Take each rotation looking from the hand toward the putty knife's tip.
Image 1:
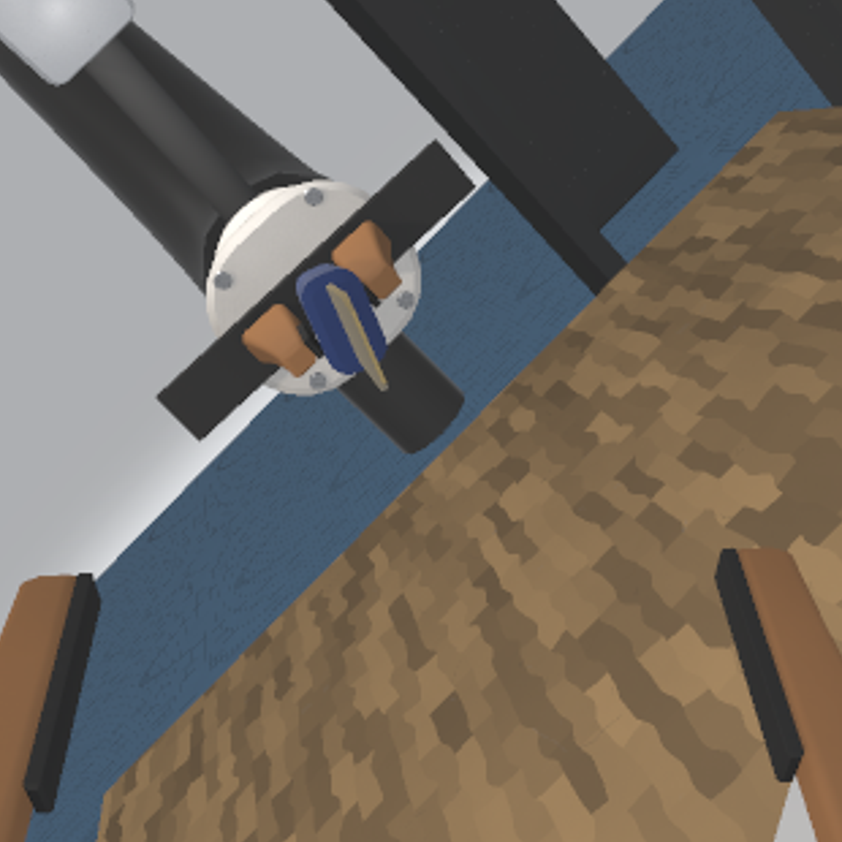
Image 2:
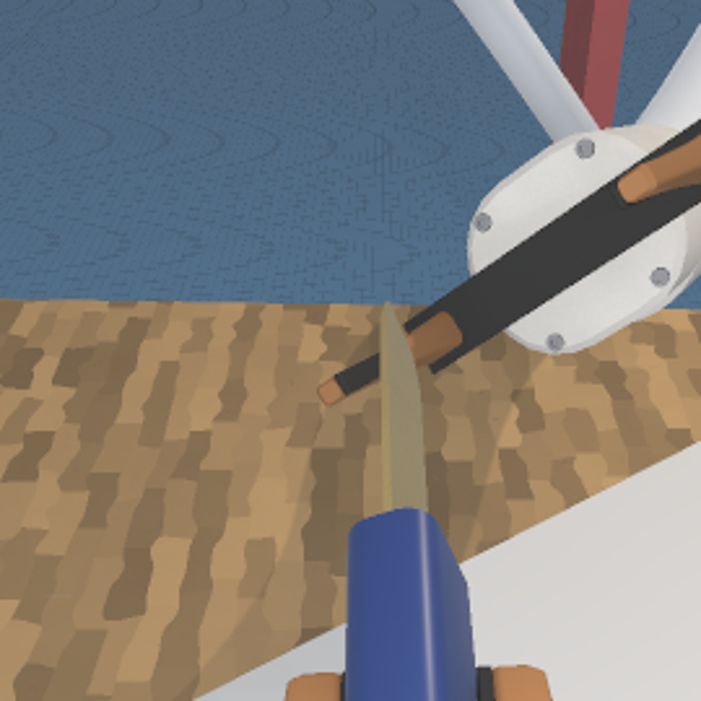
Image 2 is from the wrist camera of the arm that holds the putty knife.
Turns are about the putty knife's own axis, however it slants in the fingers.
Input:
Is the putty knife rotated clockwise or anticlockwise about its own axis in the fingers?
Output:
Anticlockwise
